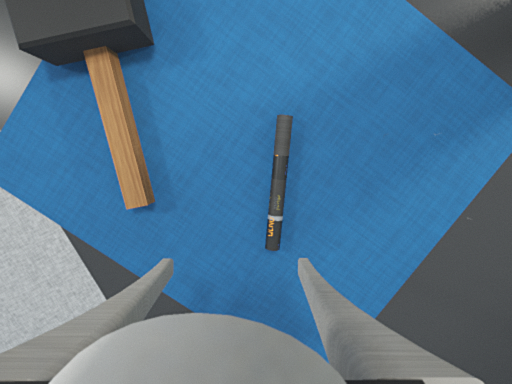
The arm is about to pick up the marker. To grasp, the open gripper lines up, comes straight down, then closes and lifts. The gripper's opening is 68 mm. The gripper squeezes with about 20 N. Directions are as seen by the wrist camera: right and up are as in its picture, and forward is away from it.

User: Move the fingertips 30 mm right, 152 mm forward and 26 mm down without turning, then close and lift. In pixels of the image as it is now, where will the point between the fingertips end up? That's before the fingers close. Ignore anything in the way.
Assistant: [273, 252]

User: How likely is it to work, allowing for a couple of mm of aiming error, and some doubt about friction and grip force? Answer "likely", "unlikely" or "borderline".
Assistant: unlikely

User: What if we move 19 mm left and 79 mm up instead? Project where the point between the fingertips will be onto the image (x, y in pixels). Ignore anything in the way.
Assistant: [200, 121]

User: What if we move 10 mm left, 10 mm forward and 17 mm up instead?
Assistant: [219, 233]

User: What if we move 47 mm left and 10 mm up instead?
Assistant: [150, 247]

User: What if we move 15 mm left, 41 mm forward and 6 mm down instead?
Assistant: [218, 258]

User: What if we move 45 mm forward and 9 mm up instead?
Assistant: [240, 236]

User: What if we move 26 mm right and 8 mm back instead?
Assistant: [285, 270]

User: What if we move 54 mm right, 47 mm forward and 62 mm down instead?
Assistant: [316, 335]

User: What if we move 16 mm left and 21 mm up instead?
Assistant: [206, 227]
